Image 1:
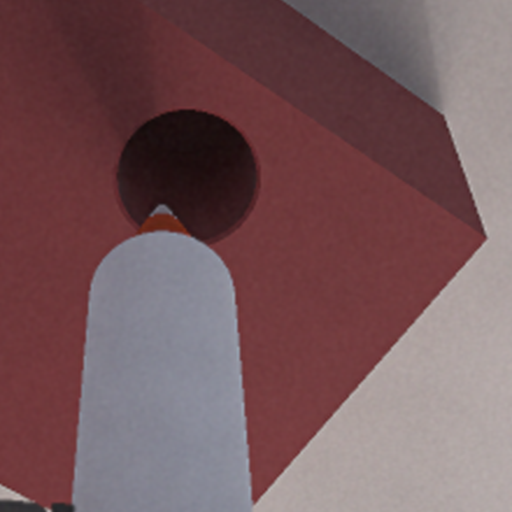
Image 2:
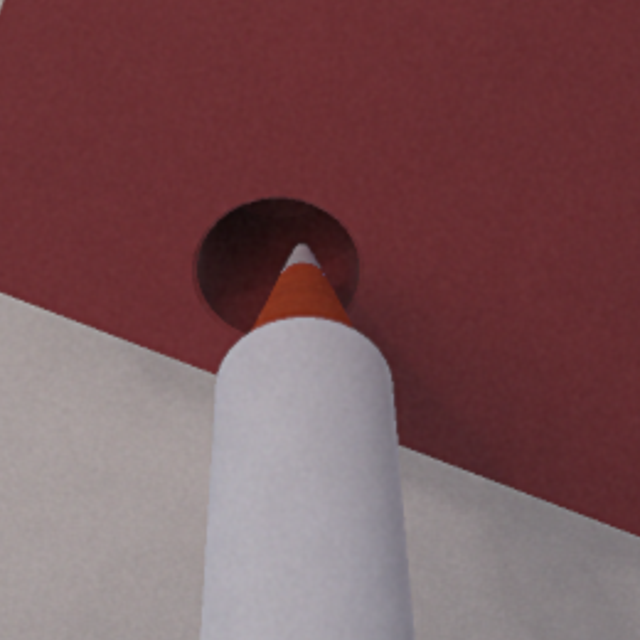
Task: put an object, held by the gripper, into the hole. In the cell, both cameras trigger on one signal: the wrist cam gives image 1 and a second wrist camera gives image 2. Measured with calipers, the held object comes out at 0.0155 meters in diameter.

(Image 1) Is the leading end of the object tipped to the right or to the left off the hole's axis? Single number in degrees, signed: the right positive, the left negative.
0

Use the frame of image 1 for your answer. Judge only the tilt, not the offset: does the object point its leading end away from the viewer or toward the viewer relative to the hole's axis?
away

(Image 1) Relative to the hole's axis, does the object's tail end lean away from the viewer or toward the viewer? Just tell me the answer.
toward

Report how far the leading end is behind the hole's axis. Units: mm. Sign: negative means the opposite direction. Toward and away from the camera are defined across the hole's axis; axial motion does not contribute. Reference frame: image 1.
3.1

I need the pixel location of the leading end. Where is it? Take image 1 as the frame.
(162, 211)

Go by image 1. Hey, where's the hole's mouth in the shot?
(186, 180)

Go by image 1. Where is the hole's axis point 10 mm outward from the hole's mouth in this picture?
(187, 218)

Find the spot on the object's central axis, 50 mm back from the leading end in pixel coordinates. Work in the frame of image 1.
(162, 433)

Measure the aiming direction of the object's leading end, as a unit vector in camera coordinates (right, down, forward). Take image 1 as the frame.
[0.00, -0.63, 0.78]

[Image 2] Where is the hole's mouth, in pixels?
(278, 273)

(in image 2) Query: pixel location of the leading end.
(302, 251)

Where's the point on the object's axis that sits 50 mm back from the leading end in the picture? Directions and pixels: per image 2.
(307, 607)

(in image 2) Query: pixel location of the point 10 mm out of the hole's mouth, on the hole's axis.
(277, 326)

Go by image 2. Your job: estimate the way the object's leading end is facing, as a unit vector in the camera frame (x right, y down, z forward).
[0.00, -0.61, 0.79]

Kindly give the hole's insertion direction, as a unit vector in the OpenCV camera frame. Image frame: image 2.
[0.00, -0.58, 0.81]

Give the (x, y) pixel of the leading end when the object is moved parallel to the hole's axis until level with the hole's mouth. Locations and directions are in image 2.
(302, 243)

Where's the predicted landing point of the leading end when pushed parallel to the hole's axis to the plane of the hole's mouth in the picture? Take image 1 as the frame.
(162, 205)
